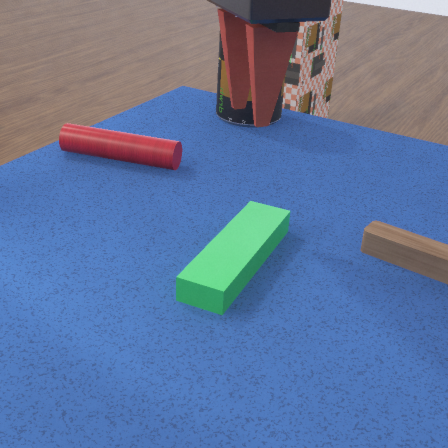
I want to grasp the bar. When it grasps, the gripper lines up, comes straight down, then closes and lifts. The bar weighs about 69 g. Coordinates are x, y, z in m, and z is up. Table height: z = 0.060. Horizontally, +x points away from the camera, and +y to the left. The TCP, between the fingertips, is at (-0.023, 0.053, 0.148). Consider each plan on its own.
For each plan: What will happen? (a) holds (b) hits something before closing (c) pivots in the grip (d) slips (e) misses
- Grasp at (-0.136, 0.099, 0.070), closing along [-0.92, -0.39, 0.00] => d
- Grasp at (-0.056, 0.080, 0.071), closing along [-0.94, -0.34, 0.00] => b
